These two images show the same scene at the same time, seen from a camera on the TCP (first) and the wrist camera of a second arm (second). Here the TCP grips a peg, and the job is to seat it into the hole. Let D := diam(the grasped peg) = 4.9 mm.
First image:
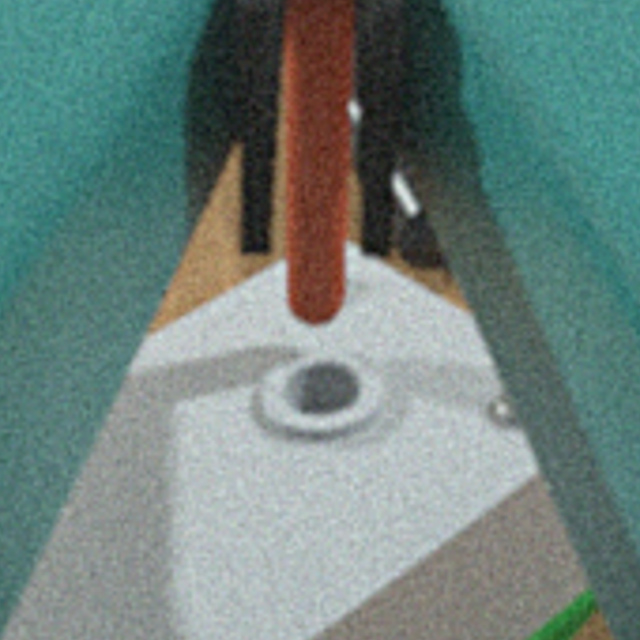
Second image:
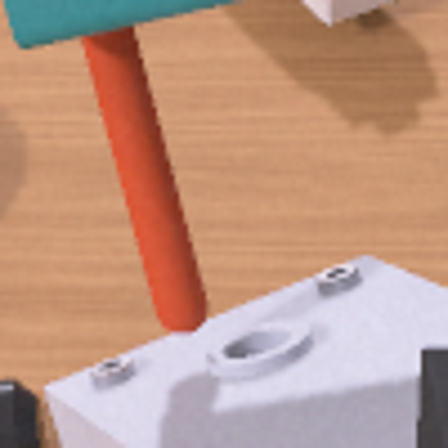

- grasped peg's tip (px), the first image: (315, 319)
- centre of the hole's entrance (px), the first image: (322, 387)
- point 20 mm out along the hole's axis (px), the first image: (292, 187)
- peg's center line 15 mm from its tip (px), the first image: (317, 169)
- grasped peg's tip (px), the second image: (188, 333)
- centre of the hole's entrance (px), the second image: (257, 342)
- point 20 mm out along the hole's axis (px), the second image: (196, 138)
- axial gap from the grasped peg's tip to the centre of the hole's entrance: 2.1 mm
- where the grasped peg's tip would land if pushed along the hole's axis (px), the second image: (195, 353)
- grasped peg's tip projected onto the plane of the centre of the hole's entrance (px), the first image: (317, 338)

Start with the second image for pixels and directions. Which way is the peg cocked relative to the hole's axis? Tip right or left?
left

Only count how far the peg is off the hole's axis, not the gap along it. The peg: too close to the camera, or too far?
Too far

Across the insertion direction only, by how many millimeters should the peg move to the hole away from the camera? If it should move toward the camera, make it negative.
-2.0 mm

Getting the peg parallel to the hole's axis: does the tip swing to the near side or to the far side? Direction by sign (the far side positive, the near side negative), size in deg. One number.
+7

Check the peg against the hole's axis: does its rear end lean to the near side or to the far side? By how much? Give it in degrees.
far side, 7 degrees

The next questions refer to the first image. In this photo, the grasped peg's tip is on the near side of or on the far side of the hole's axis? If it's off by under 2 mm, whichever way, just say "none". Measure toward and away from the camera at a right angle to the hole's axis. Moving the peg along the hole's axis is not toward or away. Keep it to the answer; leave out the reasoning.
far side

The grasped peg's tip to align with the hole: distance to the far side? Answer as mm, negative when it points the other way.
-6.1
